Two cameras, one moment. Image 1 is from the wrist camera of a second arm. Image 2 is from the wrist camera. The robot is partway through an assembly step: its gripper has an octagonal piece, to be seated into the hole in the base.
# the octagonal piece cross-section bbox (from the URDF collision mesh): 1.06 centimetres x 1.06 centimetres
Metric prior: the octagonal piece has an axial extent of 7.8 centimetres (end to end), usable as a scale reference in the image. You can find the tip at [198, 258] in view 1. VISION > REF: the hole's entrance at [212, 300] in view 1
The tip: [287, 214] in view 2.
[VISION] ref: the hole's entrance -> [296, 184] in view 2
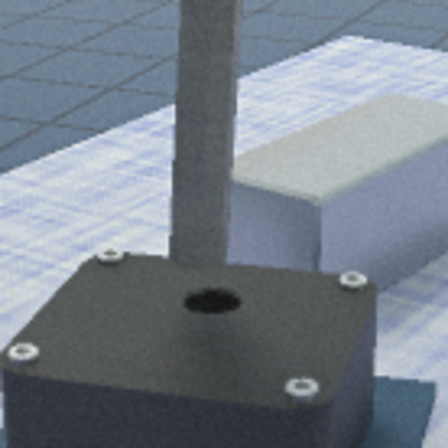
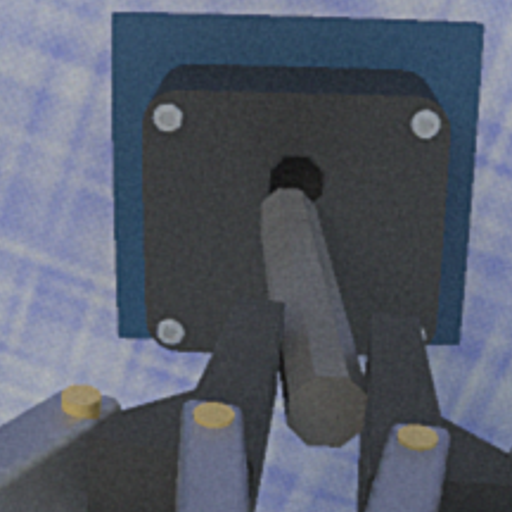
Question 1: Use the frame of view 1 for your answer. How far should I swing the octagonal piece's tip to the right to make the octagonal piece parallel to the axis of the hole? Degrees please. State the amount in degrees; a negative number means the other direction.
3.6

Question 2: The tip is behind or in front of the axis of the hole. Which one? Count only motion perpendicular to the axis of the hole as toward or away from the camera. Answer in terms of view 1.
In front

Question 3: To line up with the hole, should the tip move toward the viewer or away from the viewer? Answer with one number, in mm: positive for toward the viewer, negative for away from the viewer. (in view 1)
-2.6

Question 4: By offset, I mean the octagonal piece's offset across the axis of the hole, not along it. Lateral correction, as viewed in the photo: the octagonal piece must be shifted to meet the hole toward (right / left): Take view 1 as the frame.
Right

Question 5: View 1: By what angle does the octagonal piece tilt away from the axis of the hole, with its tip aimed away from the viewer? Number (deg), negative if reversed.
1.4

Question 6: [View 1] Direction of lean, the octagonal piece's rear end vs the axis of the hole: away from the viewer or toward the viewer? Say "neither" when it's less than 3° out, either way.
neither
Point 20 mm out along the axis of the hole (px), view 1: [210, 205]
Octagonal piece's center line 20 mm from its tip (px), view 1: [203, 161]
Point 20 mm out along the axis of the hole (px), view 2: [297, 215]
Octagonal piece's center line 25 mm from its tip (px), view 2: [296, 261]
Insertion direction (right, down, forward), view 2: [-0.05, -0.26, 0.96]
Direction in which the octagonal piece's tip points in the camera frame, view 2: [-0.12, -0.27, 0.96]
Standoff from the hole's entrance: 10.2 mm
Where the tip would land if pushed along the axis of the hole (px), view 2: [287, 198]
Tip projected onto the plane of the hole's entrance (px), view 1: [199, 306]
